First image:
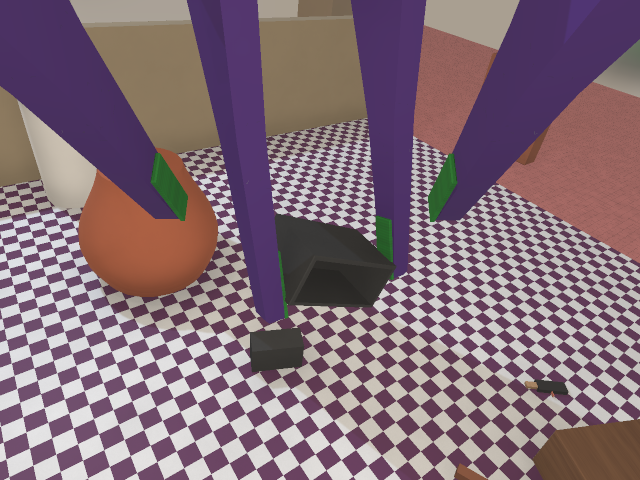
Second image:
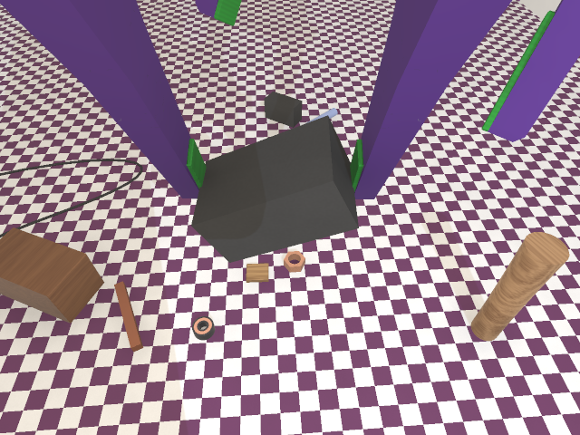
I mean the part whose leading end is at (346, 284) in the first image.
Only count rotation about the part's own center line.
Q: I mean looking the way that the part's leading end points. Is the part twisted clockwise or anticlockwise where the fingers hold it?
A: Anticlockwise

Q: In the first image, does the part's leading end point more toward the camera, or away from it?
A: Toward

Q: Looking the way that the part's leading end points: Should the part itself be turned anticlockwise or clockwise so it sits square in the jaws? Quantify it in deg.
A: Clockwise, 25 degrees

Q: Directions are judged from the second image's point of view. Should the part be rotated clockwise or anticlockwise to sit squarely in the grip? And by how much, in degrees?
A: Clockwise, 25 degrees
